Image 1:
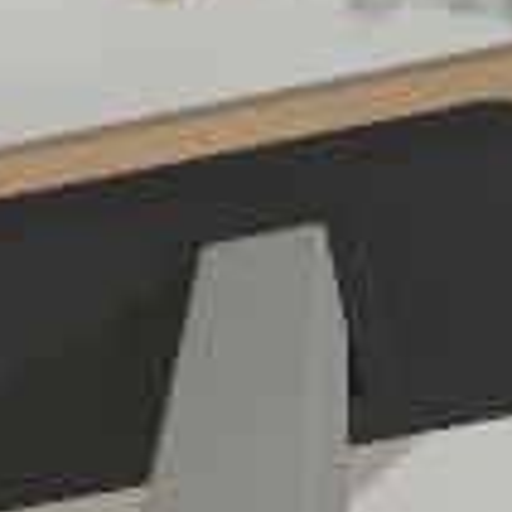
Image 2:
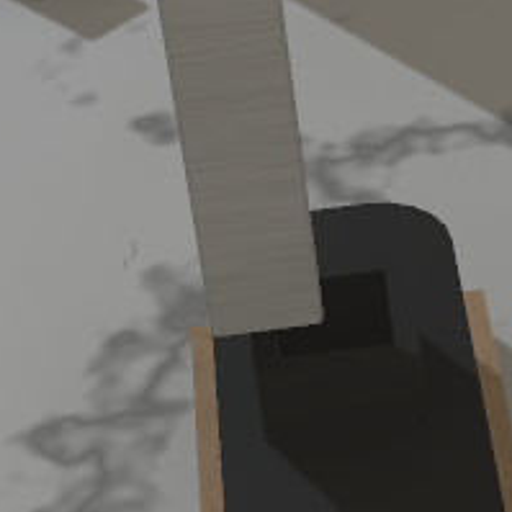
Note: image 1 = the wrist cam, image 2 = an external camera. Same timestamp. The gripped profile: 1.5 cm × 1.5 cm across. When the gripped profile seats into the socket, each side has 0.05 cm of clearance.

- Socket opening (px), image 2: (331, 313)
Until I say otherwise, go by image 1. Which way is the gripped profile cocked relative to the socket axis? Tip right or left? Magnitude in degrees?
0°
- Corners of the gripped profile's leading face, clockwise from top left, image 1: (199, 247), (323, 222), (349, 340), (227, 364)
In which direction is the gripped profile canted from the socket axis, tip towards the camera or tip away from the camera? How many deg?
0°
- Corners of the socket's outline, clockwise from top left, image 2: (269, 284), (384, 269), (395, 343), (276, 358)
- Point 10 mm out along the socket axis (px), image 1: (285, 378)
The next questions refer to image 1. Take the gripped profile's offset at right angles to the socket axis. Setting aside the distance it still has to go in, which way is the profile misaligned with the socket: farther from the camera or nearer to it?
Nearer
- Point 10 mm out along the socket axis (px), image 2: (323, 255)
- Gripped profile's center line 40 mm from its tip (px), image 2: (227, 47)
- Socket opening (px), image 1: (288, 349)
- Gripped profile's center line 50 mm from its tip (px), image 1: (257, 455)
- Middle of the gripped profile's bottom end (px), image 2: (264, 295)
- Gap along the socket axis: 4.3 mm
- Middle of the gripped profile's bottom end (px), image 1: (274, 294)
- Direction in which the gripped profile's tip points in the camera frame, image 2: [0.10, 0.83, 0.56]
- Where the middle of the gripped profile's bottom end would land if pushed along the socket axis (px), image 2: (268, 319)
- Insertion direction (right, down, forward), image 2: [0.10, 0.82, 0.56]
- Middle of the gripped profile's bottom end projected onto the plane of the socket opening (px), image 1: (276, 283)
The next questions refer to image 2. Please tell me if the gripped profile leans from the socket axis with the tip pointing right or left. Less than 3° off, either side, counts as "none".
none
